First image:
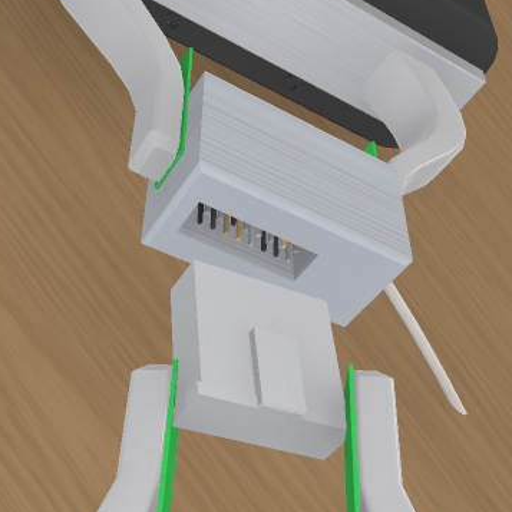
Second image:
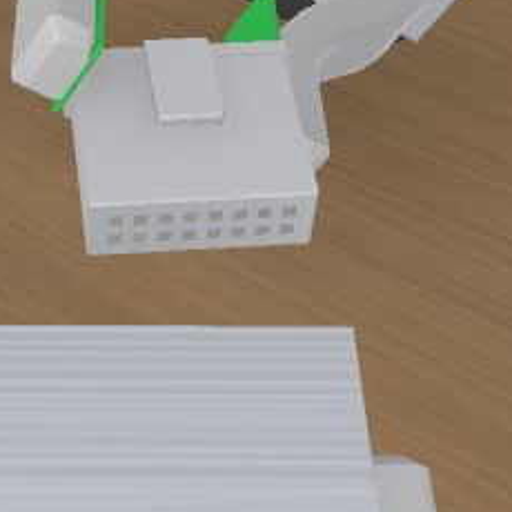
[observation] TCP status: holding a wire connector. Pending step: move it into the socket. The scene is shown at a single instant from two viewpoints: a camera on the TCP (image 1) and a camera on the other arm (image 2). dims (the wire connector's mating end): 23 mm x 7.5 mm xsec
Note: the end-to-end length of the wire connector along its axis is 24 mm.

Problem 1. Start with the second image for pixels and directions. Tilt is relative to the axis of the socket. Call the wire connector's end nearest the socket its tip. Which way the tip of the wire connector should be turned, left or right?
It should be turned to the left.
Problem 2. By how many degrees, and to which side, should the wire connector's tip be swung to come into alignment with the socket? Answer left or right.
6 degrees, left
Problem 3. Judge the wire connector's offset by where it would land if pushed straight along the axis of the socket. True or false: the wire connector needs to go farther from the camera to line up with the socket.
True
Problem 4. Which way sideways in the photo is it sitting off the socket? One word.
right
